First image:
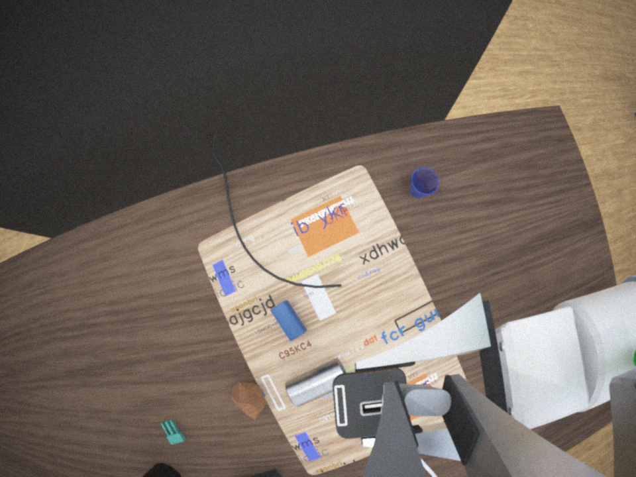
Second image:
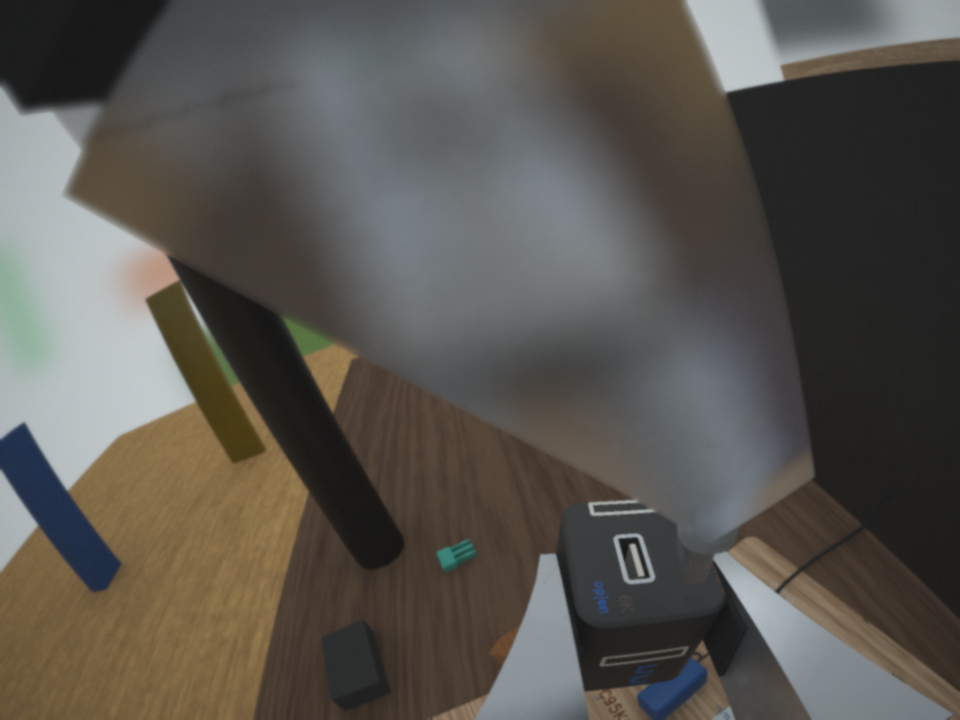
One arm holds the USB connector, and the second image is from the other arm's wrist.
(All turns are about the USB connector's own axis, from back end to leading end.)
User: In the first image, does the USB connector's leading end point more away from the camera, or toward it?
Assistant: away

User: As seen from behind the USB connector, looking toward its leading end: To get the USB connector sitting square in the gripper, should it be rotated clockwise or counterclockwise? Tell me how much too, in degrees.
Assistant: 8° counterclockwise
